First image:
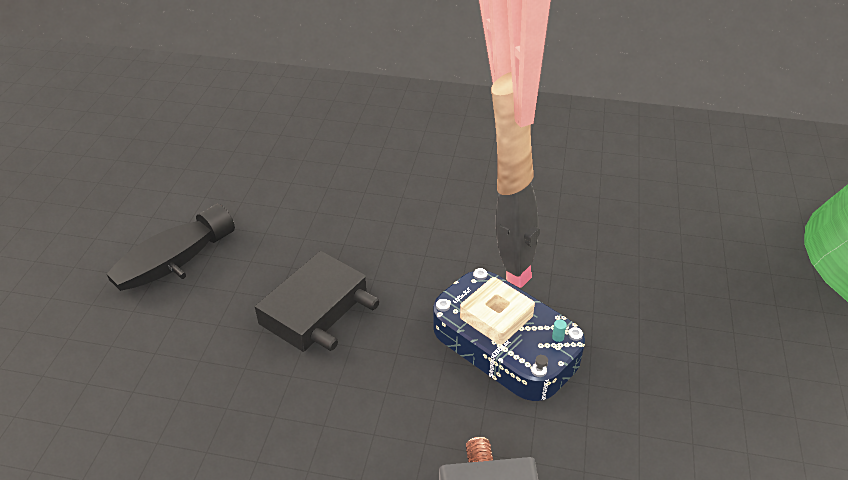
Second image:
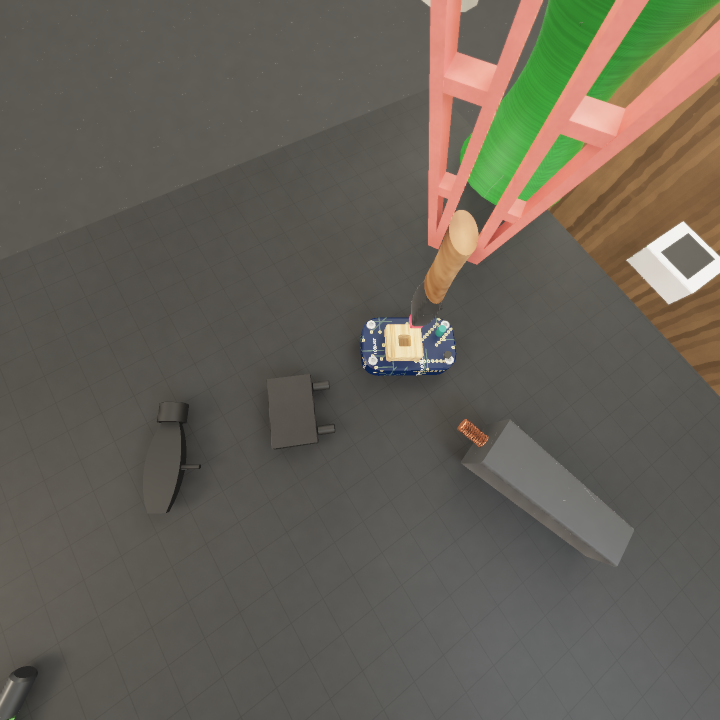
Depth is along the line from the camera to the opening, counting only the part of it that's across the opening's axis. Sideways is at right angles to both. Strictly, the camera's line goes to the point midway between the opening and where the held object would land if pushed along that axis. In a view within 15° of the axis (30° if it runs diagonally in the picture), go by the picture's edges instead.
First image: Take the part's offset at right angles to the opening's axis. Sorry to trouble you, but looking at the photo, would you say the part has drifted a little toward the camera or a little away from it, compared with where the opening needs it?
away

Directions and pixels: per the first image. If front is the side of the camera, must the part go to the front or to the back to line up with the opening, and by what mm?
To the front, 2.8 mm.

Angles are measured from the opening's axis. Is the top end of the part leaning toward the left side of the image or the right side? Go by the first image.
Left side

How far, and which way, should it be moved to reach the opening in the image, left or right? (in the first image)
6.6 mm left

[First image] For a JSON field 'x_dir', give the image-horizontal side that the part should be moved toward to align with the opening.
left

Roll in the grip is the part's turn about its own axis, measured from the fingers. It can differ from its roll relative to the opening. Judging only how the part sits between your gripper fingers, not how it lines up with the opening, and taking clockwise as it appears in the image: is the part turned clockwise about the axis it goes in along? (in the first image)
No

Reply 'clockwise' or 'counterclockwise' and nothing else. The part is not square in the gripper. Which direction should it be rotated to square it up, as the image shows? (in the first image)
clockwise

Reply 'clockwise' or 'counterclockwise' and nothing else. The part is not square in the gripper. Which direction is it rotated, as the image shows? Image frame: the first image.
counterclockwise
